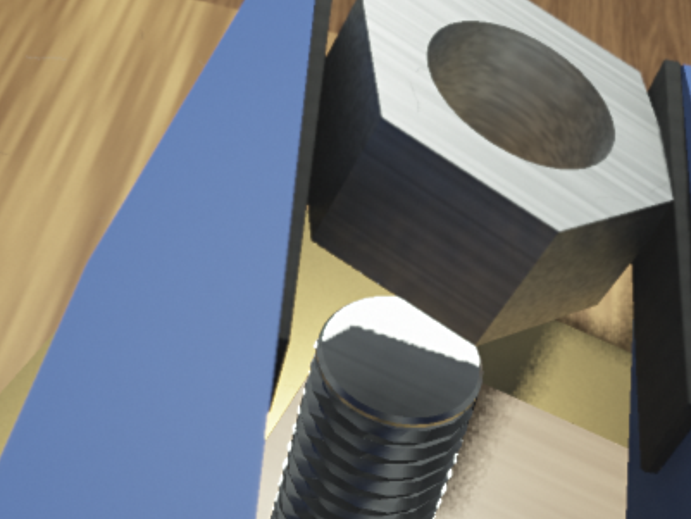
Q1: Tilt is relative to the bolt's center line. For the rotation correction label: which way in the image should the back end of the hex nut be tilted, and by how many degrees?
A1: Left, 13°
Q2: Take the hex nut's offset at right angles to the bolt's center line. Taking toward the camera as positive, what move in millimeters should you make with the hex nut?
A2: 0.8 mm
